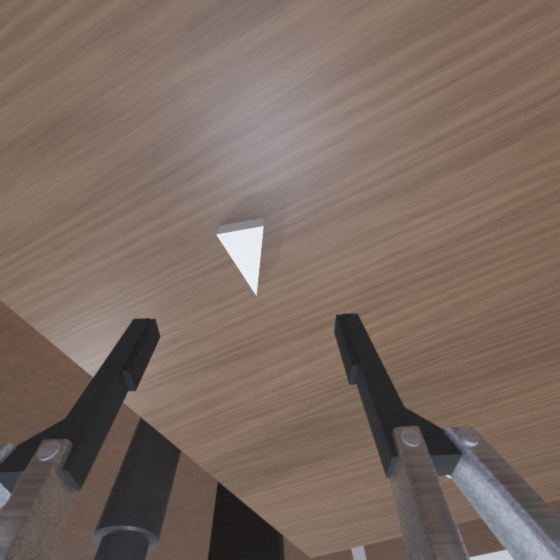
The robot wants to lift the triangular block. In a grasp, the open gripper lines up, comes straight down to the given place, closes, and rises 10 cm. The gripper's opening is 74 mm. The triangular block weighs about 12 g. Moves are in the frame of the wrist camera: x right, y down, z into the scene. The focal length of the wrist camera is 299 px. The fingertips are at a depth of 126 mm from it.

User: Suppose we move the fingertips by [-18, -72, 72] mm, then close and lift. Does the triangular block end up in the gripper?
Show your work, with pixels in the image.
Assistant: Open fingertips: [176, 200] and [288, 199]
Their height above the table: 5 mm
Way in: clear.
Between the pads: nothing. They close 9 mm to the side of it.
Answer: No

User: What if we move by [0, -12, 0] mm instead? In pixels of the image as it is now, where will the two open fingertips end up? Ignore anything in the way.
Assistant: [158, 299] and [334, 295]

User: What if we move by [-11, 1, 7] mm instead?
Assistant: [140, 327] and [307, 323]

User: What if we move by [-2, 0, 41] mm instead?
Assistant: [184, 315] and [317, 312]

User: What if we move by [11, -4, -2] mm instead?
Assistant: [183, 318] and [362, 314]

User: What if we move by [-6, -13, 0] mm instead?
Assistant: [144, 297] and [320, 293]

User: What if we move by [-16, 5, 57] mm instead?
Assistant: [170, 320] and [292, 317]

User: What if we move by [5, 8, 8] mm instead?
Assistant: [176, 341] and [341, 337]

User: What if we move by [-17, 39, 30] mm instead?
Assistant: [148, 392] and [291, 388]
